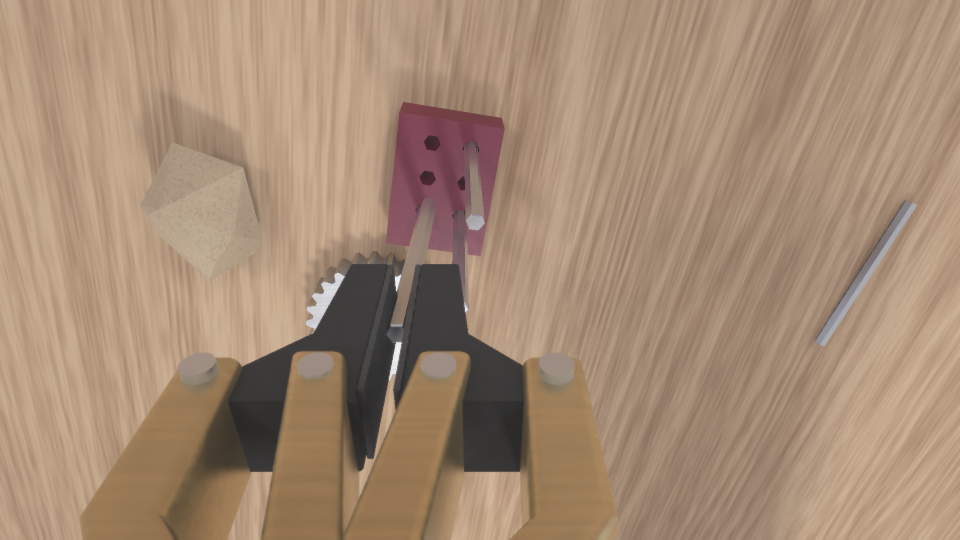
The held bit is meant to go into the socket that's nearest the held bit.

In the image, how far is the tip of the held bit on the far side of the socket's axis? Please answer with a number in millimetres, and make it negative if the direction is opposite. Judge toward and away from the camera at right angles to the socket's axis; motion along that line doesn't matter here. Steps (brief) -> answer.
Tip at (428, 204), socket at (427, 178)
Gap along the axis ≈ 27.0 mm
Pushed straight in, it lands at (433, 169)
Its miss has a component of 9.4 px toward the camera
Scale that way ≈ 3.32 px/mm
Offset = 9.4 / 3.32 = 2.8 mm
Answer: -2.8
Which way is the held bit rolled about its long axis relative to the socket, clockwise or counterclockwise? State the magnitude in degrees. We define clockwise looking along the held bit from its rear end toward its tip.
counterclockwise, 10°
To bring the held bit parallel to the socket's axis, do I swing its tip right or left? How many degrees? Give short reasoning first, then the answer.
Tip at (428, 204)
50 mm back along its center line: (402, 310)
If it were straight, that would be at (414, 312)
The difference has a component of 12.1 px left
At about 5.91 px/mm, that's 12.1 / 5.91 = 2.0 mm
Its rear end leans asin(2.0 / 50) = 2° that way, so its tip points right
Answer: left, 2°
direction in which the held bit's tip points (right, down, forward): [0.01, -0.46, 0.89]
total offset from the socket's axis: 3.1 mm
